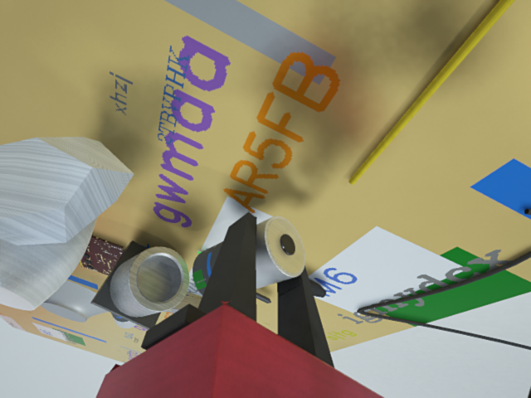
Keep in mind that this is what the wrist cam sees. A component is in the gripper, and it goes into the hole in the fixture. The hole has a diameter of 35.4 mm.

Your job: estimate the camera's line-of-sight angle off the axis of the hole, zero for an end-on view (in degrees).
28.3 deg
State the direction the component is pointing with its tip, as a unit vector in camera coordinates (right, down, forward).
[-0.73, 0.40, 0.56]
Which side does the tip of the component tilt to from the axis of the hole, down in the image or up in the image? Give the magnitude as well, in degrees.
down, 1.8 deg
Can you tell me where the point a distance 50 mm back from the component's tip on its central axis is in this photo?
(271,251)
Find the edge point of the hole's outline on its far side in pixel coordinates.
(181,270)
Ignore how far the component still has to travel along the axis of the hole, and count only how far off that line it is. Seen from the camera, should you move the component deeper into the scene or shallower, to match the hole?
Shallower
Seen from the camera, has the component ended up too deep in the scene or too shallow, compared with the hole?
Too deep
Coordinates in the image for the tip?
(213,274)
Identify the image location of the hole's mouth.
(161,277)
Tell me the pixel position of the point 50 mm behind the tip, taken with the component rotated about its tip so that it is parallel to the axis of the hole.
(269,255)
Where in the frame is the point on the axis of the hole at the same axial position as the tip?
(204,259)
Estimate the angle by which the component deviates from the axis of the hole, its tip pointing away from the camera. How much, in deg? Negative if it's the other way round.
-3.2
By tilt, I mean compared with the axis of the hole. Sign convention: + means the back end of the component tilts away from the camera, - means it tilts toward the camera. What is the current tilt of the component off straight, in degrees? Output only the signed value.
+3.2
